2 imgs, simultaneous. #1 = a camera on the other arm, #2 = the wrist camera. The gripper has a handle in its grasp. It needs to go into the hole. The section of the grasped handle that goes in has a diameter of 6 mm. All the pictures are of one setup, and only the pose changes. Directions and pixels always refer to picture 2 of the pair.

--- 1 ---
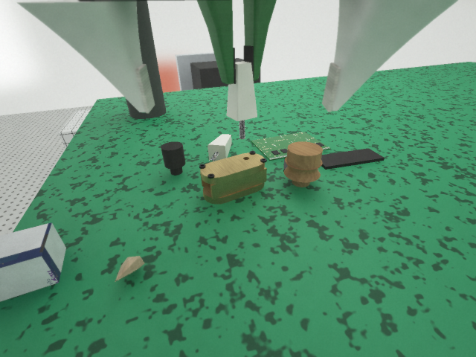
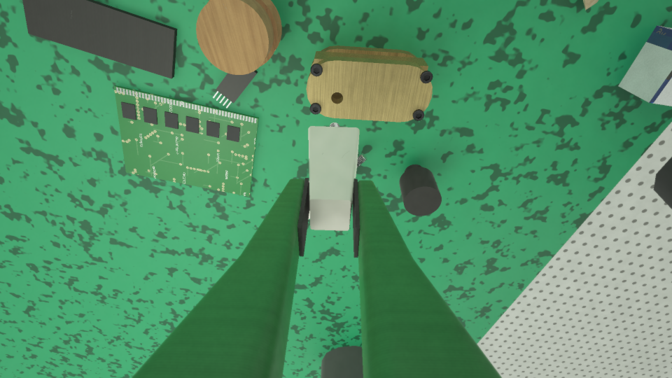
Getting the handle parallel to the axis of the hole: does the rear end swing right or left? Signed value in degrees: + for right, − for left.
0.0

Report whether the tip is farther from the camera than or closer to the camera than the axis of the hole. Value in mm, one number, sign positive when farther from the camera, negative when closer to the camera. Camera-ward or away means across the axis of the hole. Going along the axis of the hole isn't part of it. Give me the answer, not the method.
8.6
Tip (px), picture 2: (334, 127)
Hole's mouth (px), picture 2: (337, 98)

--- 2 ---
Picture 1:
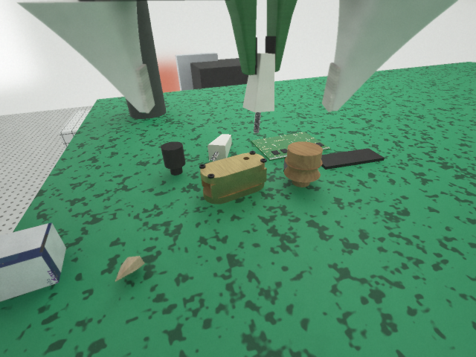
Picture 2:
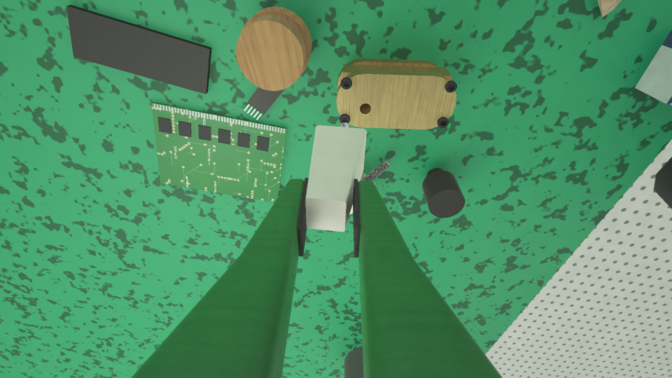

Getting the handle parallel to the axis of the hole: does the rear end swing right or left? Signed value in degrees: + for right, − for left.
5.8

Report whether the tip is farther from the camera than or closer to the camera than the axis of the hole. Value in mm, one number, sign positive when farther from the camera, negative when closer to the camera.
-1.9
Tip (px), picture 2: (345, 127)
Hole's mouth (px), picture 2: (365, 108)

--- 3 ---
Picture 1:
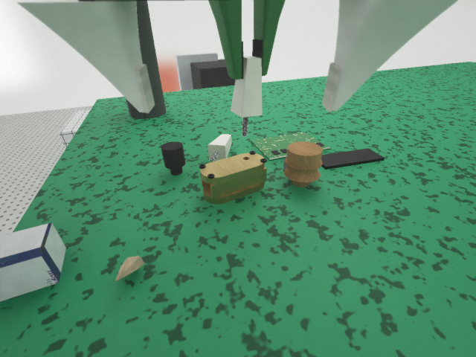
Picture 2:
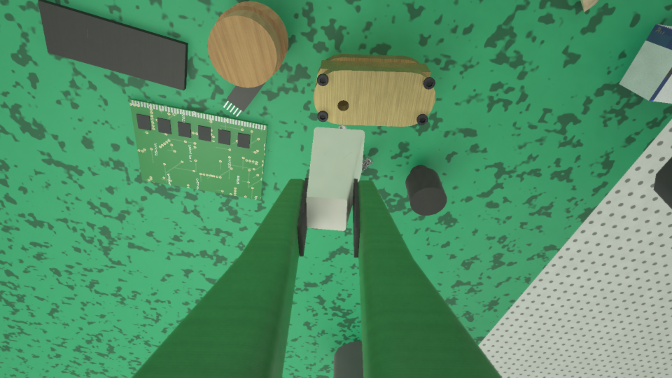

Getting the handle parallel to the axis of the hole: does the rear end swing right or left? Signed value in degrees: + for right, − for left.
4.4

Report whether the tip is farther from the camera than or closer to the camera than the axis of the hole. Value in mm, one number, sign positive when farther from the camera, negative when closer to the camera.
3.4
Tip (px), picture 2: (342, 130)
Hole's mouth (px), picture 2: (343, 105)

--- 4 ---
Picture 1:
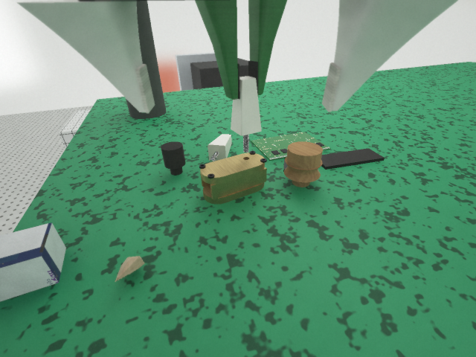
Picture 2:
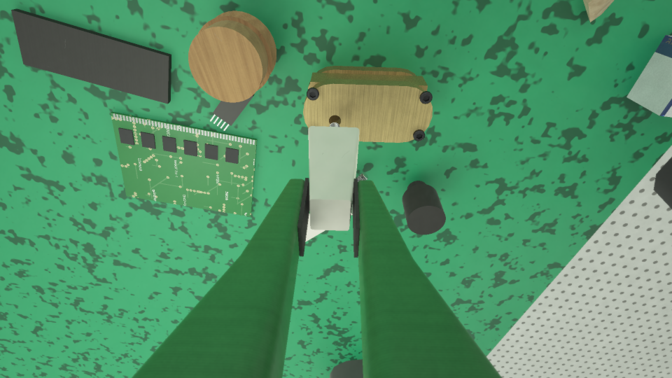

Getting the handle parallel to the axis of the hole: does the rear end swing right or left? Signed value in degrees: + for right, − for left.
0.0

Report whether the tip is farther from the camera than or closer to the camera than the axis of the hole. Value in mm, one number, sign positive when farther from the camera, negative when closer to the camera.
0.0
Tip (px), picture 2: (334, 127)
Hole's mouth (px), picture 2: (334, 120)

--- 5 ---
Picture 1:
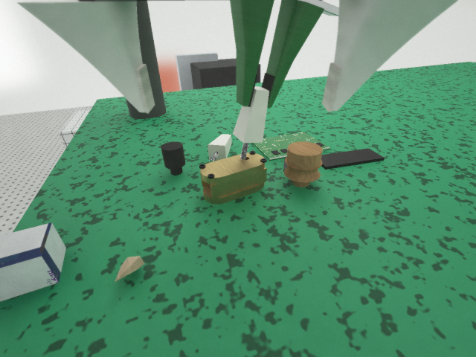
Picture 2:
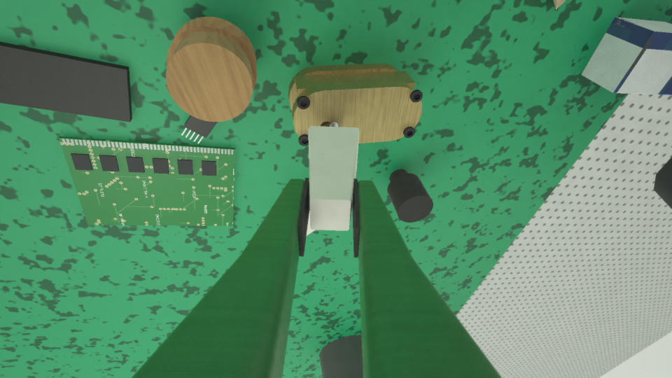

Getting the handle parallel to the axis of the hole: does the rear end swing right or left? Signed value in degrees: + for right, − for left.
9.9

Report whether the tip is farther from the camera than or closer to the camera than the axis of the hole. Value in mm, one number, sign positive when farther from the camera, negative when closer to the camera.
1.5
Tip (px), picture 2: (334, 127)
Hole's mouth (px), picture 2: (326, 126)

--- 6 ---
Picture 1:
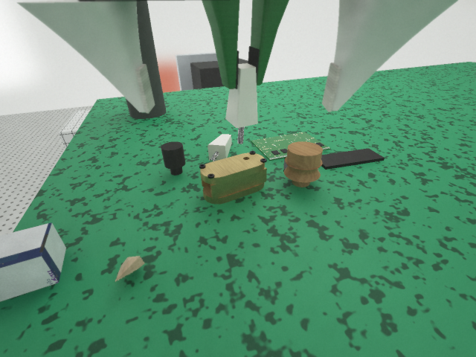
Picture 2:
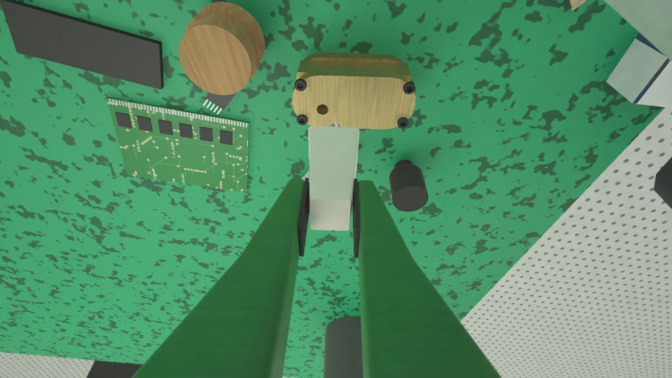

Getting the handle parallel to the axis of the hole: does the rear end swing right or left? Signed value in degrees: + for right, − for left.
0.8

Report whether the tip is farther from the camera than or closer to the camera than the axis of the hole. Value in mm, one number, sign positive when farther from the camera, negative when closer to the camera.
-1.5
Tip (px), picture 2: (334, 127)
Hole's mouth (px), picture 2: (322, 109)
